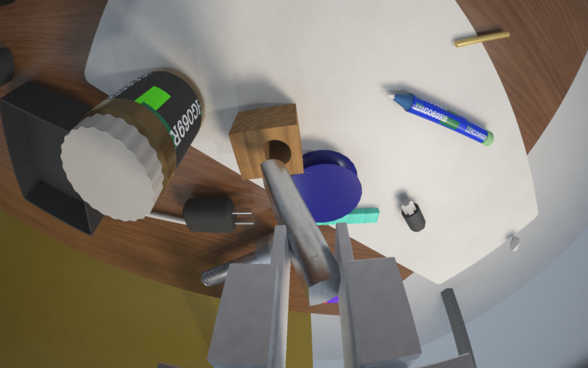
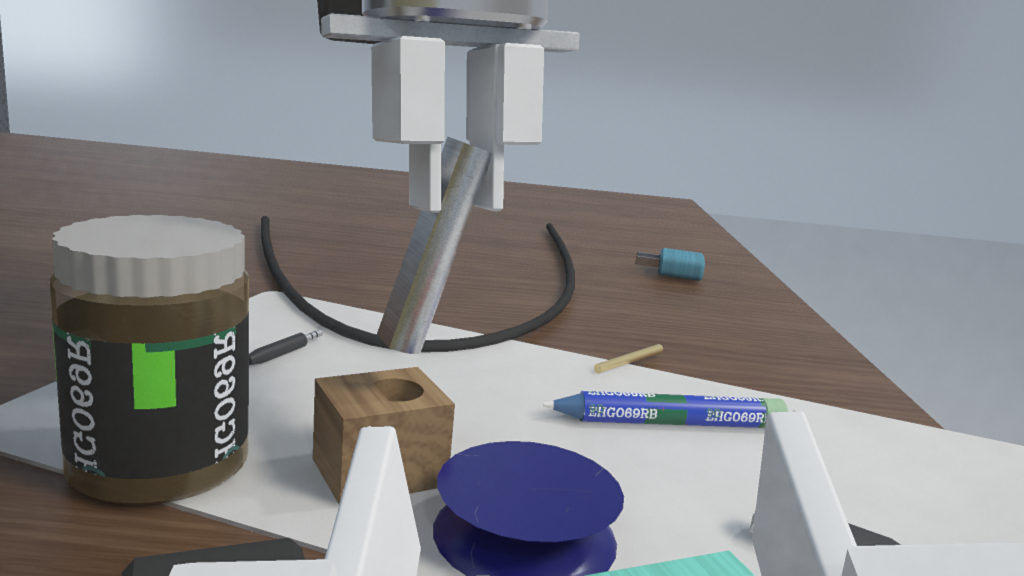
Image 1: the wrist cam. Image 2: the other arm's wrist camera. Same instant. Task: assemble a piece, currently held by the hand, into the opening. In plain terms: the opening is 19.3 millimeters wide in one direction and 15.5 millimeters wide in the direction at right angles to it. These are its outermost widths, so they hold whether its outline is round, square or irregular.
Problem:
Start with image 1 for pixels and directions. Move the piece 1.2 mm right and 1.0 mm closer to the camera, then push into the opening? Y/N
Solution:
No. Swing the piece's back end 17° left and 4° farther from the camera, pivoting on its leading end. Roll it 3° counterclockwise, as seen from its back end. Then make that move, and slide it straight in.
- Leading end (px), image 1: [271, 173]
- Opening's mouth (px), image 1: [275, 154]
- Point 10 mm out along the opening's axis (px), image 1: [274, 163]
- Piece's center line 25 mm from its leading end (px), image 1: [284, 203]
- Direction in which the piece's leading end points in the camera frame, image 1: [-0.30, -0.58, 0.76]
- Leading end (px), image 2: [396, 343]
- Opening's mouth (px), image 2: [396, 389]
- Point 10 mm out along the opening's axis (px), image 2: [397, 363]
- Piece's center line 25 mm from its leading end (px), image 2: [420, 276]
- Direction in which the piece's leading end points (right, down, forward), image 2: [-0.35, 0.93, 0.14]
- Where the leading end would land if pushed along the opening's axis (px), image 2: [393, 390]
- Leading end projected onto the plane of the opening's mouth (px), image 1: [272, 155]
